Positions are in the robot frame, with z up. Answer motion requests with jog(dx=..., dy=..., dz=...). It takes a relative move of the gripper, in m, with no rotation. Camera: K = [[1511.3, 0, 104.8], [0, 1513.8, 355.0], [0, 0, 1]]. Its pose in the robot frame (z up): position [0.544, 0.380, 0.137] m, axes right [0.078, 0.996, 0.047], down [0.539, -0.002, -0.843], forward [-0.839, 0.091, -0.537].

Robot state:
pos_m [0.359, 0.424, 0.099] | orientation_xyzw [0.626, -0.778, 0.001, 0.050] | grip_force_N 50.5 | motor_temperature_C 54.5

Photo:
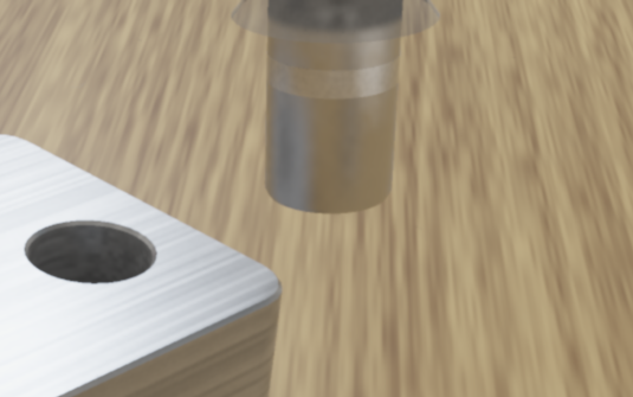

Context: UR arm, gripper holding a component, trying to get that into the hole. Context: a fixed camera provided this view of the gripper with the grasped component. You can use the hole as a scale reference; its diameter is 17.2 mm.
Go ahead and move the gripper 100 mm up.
jog(dx=0.000, dy=0.000, dz=0.100)
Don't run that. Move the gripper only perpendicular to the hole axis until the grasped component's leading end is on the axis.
jog(dx=-0.001, dy=-0.032, dz=0.000)
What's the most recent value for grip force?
50.5 N
